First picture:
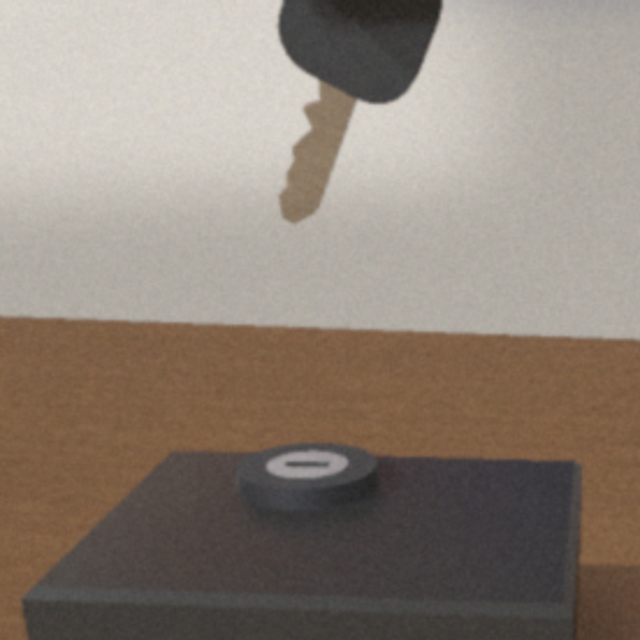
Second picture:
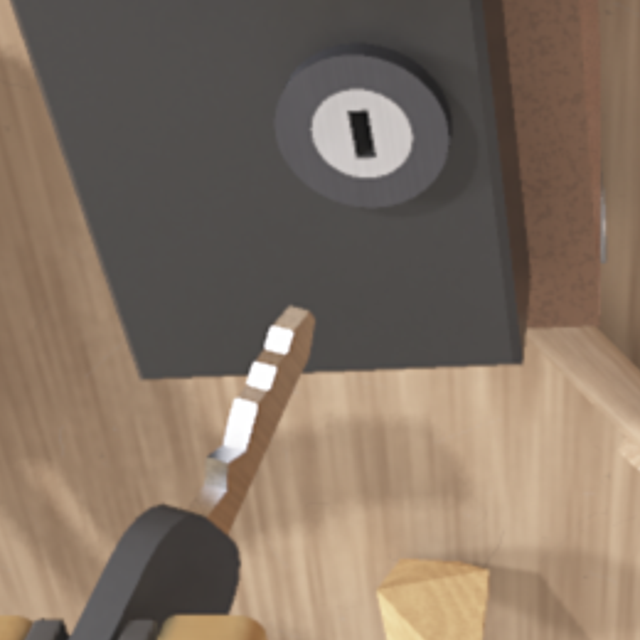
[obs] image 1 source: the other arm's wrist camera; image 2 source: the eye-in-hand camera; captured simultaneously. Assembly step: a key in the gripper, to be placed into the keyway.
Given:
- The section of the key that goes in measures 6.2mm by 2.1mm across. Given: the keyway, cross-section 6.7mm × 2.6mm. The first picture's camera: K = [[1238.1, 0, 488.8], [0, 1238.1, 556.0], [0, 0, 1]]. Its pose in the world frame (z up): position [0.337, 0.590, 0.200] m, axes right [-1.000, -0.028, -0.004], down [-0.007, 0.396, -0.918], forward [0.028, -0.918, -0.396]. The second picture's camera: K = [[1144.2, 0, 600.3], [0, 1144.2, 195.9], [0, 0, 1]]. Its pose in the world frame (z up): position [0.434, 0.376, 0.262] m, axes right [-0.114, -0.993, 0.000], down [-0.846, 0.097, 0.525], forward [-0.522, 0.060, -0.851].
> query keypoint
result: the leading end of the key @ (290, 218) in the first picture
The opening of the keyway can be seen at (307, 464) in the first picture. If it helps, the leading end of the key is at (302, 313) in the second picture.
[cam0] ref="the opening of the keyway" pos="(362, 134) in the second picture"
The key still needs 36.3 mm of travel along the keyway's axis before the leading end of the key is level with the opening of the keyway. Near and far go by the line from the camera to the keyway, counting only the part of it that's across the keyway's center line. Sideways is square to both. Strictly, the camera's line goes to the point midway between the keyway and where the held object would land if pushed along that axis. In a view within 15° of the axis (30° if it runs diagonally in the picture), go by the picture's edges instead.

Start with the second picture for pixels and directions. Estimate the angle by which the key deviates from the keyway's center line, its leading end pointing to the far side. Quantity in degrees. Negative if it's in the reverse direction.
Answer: -31
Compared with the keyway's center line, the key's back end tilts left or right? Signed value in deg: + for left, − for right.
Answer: 5
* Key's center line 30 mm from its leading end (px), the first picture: (358, 18)
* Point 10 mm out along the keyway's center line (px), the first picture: (303, 400)
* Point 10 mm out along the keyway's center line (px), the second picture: (346, 175)
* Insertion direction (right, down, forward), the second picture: [0.00, -0.52, 0.85]
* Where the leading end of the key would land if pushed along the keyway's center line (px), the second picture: (368, 132)
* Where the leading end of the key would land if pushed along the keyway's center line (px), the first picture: (306, 462)
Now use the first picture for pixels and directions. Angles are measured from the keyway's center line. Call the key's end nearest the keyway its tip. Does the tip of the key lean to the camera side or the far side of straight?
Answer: It leans to the far side, by 25°.
